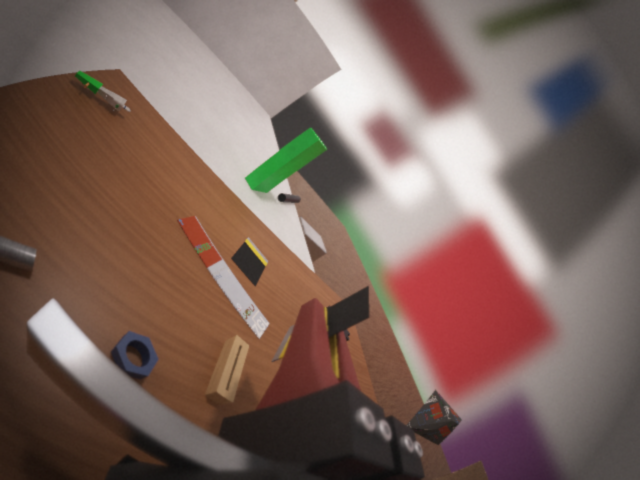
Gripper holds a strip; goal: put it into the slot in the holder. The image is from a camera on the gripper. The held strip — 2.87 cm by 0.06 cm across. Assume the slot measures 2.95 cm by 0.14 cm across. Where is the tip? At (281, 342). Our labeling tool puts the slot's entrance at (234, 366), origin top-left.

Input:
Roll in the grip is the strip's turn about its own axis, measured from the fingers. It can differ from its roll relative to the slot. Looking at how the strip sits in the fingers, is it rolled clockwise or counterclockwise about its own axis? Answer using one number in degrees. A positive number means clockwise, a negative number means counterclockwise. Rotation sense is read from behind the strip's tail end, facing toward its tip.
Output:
15
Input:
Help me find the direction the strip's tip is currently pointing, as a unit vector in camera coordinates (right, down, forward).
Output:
[-0.82, 0.52, 0.25]
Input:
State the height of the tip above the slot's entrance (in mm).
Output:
29.4 mm
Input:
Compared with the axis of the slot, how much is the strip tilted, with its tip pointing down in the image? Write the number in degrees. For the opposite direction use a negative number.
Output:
-1
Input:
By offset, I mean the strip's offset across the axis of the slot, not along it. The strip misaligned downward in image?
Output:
No
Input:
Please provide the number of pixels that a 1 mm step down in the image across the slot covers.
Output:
2.0
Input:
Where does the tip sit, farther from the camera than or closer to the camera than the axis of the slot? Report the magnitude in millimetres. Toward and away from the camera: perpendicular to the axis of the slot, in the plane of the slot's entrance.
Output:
Farther, 4.3 mm
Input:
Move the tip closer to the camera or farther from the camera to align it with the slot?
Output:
Closer
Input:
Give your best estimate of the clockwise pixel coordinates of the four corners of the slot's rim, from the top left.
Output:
(240, 344), (242, 346), (228, 390), (225, 389)
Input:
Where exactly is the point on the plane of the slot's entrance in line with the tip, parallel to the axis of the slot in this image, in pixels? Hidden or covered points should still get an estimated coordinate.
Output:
(238, 362)
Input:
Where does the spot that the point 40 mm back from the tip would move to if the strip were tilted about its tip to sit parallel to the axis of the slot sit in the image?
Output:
(358, 303)
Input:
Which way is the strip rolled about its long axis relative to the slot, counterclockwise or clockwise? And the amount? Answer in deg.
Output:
Clockwise, 15°
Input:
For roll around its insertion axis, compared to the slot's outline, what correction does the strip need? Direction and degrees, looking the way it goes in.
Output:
Counterclockwise 15°
